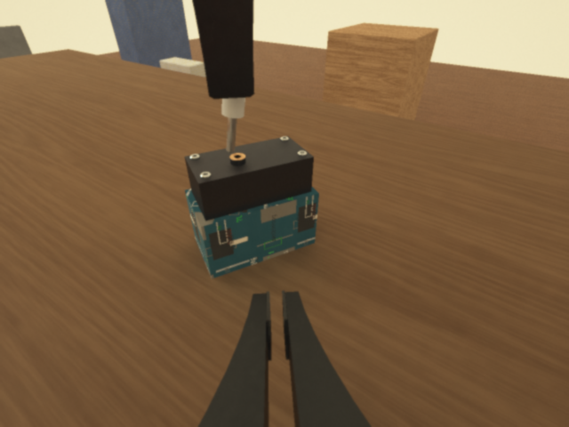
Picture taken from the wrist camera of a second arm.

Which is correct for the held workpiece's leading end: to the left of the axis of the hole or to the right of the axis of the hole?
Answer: Left

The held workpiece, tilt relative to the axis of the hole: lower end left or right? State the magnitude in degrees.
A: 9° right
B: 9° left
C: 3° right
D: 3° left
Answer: B

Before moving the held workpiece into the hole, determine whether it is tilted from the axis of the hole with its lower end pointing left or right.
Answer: Left

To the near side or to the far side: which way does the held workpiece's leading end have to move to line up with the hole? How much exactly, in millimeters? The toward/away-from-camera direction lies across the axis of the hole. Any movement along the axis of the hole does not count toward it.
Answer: 32.0 mm to the far side

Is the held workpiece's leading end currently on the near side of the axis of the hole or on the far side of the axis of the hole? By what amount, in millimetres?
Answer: 32.0 mm to the near side

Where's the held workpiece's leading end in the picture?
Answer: (230, 151)

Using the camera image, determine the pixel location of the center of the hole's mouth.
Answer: (237, 156)

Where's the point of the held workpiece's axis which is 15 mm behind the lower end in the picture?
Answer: (232, 120)

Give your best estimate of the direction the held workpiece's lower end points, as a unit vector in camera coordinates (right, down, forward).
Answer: [-0.16, 0.81, 0.57]

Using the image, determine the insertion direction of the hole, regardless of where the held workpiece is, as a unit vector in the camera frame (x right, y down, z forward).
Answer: [-0.01, 0.80, 0.60]

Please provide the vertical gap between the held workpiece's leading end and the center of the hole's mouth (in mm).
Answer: 19.0

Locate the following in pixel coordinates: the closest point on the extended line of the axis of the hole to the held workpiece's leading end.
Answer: (234, 126)

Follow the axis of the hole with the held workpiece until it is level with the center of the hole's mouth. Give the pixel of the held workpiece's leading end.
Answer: (234, 185)

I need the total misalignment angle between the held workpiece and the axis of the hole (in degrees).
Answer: 9

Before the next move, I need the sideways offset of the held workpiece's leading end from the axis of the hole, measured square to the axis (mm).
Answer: 32.2
